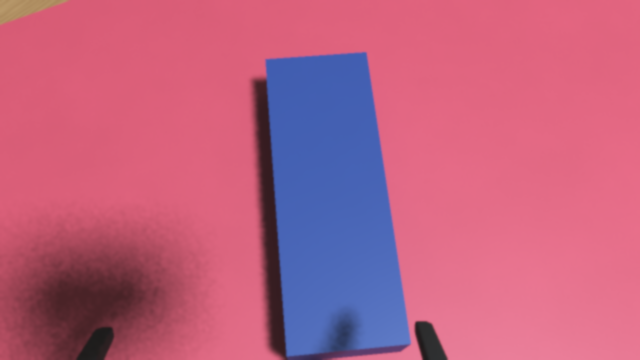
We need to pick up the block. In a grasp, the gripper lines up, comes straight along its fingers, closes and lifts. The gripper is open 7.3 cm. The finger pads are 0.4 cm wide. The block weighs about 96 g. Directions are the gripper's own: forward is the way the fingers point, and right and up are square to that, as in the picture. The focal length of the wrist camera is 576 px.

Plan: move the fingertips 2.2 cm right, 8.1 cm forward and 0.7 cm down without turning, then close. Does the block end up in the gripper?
Yes.
